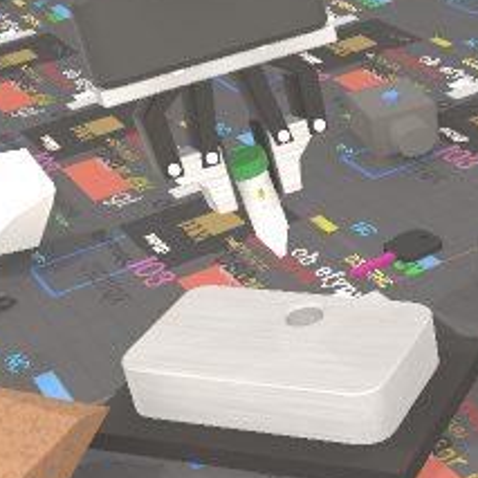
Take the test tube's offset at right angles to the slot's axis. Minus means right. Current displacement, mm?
3.7 mm
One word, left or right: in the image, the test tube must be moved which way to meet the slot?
right
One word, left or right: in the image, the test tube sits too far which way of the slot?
left
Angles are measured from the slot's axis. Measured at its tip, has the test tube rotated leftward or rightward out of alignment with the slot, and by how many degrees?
Rightward, 8°
